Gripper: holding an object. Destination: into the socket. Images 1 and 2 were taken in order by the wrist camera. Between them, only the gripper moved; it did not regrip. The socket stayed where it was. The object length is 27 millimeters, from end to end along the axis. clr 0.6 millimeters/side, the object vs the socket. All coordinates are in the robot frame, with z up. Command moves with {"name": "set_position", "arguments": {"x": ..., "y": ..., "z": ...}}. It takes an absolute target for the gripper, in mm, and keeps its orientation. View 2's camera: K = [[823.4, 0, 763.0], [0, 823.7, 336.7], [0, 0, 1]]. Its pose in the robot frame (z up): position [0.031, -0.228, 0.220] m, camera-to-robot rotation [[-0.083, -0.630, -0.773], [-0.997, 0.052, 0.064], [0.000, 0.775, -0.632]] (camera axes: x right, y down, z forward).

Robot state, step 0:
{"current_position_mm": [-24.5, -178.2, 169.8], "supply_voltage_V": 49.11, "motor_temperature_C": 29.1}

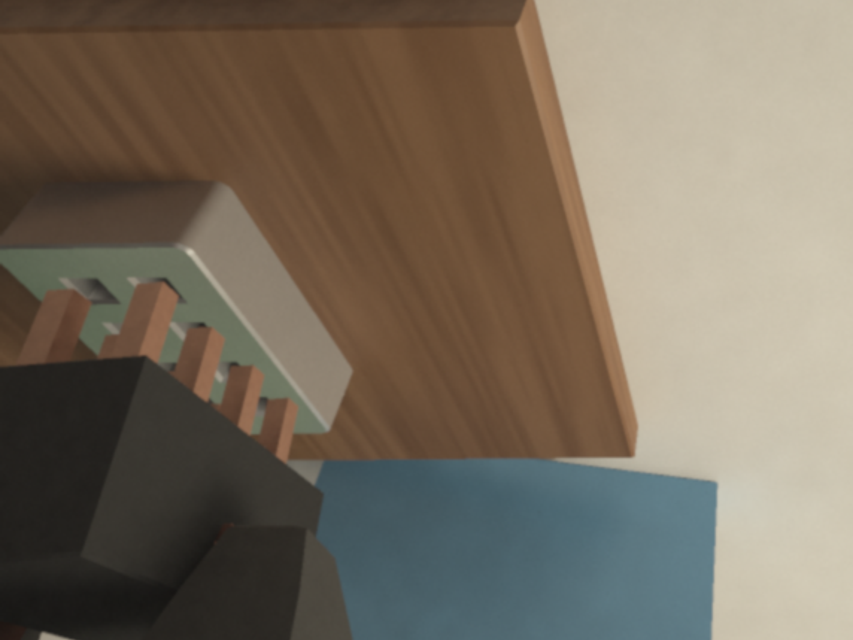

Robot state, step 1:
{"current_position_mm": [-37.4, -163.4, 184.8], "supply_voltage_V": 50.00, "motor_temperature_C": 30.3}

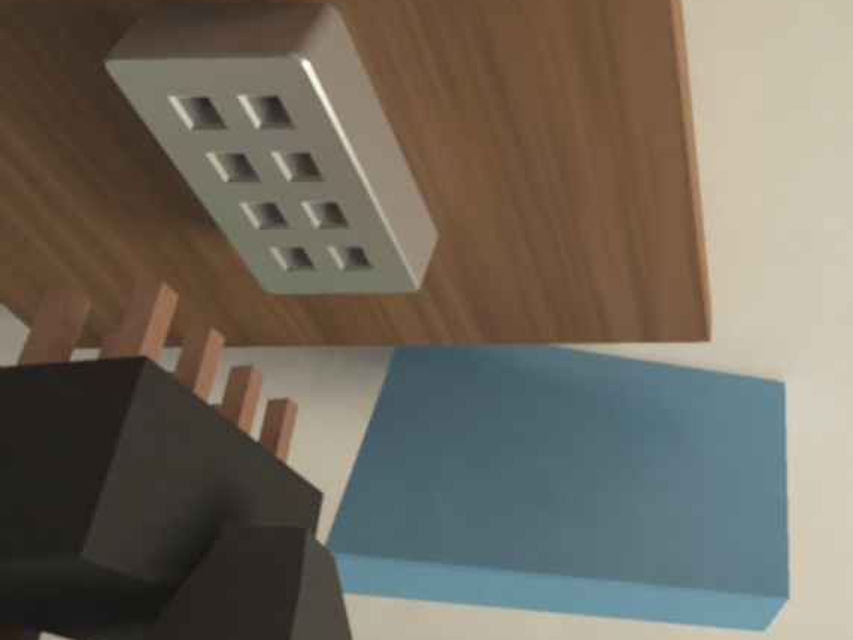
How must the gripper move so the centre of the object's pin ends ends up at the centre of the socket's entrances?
{"name": "set_position", "arguments": {"x": -37.5, "y": -163.5, "z": 158.4}}
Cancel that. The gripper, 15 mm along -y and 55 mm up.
{"name": "set_position", "arguments": {"x": -37.4, "y": -178.4, "z": 239.8}}
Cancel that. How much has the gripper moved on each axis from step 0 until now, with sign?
[-12.9, 14.8, 15.0]
